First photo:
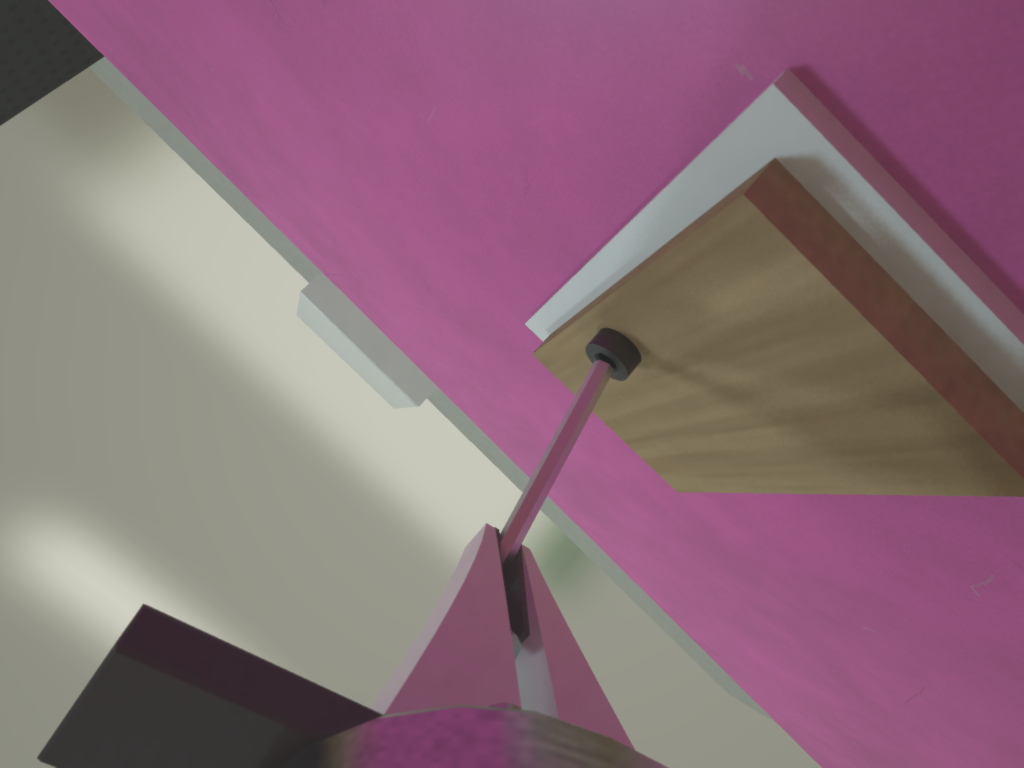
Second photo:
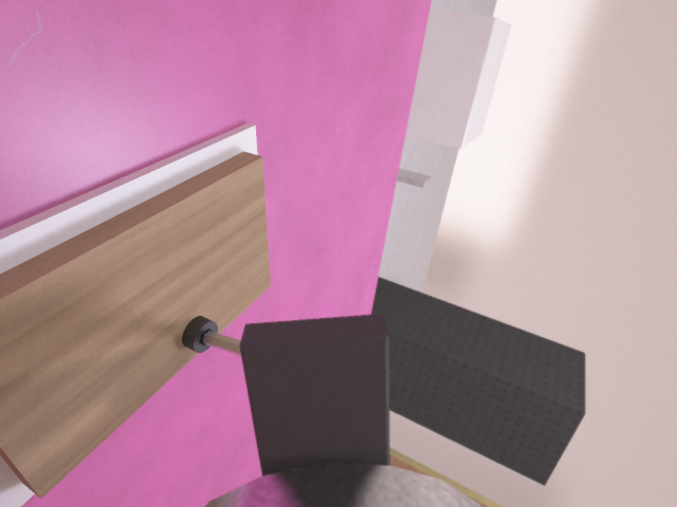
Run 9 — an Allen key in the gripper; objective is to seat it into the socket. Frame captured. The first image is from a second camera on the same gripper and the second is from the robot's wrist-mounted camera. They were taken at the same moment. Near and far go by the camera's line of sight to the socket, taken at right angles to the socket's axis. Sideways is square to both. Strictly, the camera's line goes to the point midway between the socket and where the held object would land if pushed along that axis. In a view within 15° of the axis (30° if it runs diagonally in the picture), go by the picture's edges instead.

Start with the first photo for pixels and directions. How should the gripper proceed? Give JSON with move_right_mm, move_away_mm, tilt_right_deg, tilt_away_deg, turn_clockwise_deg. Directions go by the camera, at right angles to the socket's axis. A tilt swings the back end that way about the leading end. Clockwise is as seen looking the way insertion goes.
{"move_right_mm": -0.1, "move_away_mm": -0.2, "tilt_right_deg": -11, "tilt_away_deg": -2, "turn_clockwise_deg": -9}
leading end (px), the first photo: [604, 364]
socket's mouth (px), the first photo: [606, 362]
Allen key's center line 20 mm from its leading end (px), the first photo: [564, 438]
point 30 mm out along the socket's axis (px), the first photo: [523, 459]
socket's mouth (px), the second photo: [206, 337]
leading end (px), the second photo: [207, 337]
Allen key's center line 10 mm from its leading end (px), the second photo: [228, 344]
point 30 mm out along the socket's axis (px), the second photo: [274, 372]
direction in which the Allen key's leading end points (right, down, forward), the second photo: [-0.87, -0.15, 0.47]
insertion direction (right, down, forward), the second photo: [-0.88, -0.32, 0.36]
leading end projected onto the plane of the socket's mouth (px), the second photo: [206, 336]
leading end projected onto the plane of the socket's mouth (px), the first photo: [606, 363]
